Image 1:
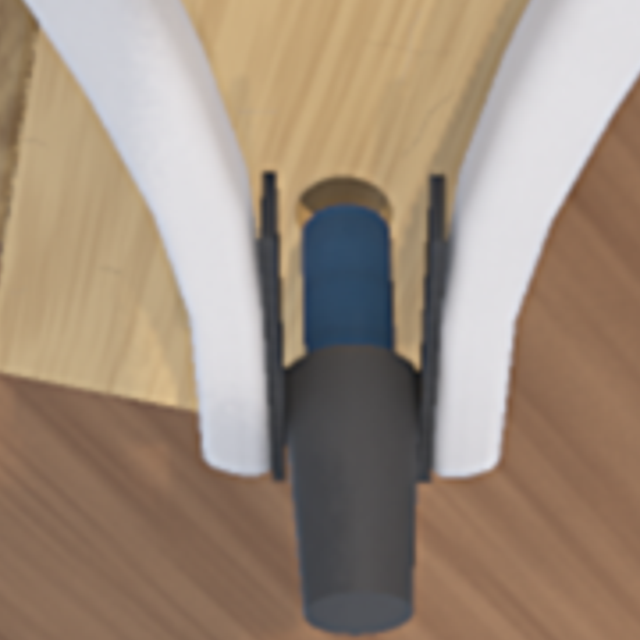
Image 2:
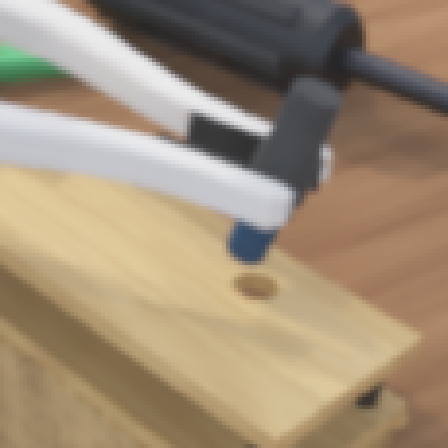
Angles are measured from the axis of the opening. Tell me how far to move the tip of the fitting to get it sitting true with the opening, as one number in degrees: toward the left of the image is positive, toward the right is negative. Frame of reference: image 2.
-12°
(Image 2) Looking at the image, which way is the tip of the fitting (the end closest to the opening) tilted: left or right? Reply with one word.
left
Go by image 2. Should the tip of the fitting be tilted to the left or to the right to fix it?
The tip should be tilted to the right.
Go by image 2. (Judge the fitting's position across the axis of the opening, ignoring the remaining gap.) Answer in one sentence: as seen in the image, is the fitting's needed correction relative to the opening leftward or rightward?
Its needed correction is rightward.
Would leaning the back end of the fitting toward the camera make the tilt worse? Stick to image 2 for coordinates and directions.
Yes
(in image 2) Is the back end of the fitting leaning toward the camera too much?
Yes
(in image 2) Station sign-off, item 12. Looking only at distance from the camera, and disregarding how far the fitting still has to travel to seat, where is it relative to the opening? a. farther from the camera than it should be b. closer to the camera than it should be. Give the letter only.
a
